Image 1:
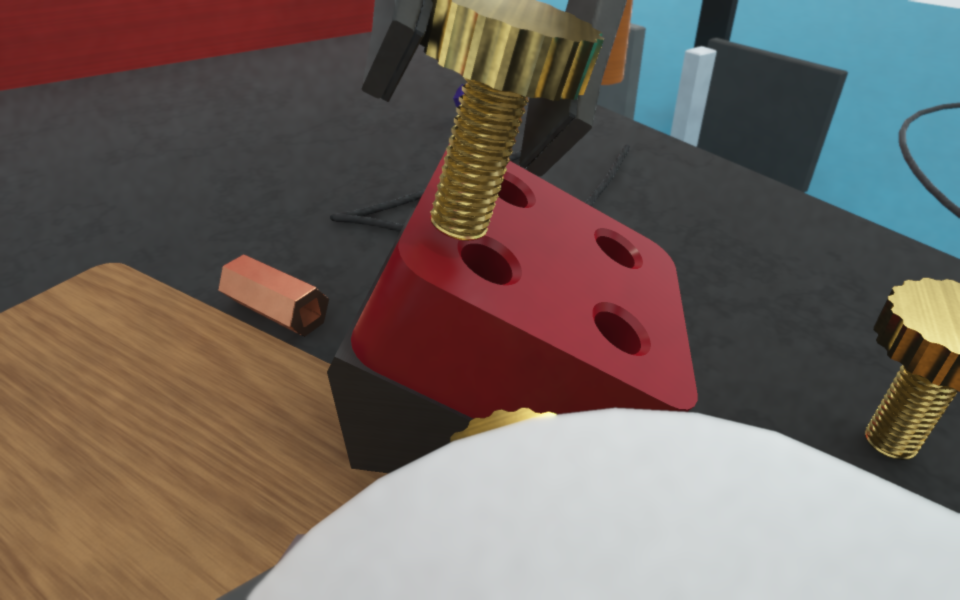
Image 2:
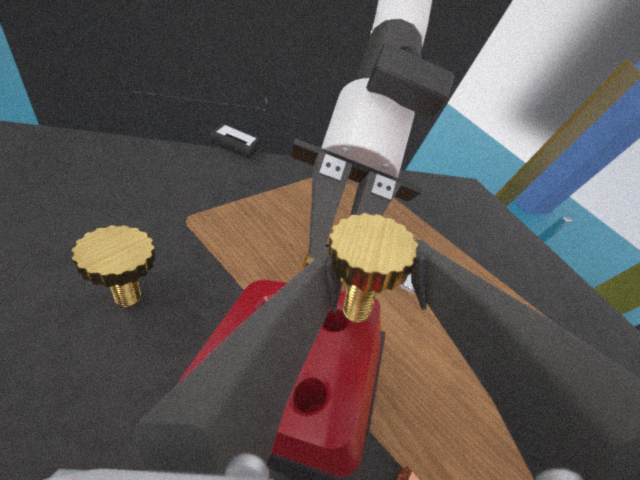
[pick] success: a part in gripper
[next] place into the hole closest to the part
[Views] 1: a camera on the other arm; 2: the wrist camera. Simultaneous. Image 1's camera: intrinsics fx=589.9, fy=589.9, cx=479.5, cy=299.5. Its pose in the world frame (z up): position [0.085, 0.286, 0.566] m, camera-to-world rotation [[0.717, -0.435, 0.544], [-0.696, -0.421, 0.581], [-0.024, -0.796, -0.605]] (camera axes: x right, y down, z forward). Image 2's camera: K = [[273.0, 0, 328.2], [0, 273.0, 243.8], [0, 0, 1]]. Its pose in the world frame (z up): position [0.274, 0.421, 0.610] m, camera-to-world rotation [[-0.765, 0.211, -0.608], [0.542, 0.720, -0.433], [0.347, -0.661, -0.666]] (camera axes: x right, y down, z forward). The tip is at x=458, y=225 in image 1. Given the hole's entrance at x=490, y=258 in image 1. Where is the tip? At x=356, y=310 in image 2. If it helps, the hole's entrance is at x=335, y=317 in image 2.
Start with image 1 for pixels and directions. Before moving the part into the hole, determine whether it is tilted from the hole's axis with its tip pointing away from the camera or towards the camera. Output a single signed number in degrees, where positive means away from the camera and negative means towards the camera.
-1

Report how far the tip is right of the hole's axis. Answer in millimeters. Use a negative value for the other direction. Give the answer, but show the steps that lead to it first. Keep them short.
Tip at x=458, y=225, hole at x=490, y=258
Gap along the axis ≈ 6.3 mm
Pushed straight in, it lands at x=448, y=242
Its miss has a component of 44.3 px left
Scale that way ≈ 3.62 px/mm
Offset = 44.3 / 3.62 = 12.2 mm
=> -12.2

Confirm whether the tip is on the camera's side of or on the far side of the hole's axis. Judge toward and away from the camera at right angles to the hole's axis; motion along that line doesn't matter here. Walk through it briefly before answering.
Image 1: tip at x=458, y=225, hole at x=490, y=258
Image 2: tip at x=356, y=310, hole at x=335, y=317
Let g be the gap along the axis, d the offset away from image 1's camera, and s the offset to the right in image 1
s ≈ -12.2 mm
In image 1 it looks 2.7 mm out along the axis: 0.84 g + 0.54 d + 0.02 s = 2.7
In image 2 it looks 1.9 mm out along the axis: 0.62 g - 0.67 d + 0.4 s = 1.9
Solving: g = 6.3 mm, d = -4.3 mm
=> Camera's side
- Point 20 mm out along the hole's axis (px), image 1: x=525, y=204
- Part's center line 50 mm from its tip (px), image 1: x=513, y=31
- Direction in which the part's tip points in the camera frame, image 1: [-0.26, 0.77, 0.58]
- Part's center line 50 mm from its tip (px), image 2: x=372, y=247
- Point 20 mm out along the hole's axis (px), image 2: x=331, y=294
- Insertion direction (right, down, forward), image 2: [0.12, 0.80, 0.59]
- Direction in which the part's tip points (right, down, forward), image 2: [-0.07, 0.73, 0.68]
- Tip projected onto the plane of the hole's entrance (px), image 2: x=357, y=317

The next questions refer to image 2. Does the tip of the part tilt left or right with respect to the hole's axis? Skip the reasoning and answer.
Left

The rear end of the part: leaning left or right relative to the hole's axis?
Right
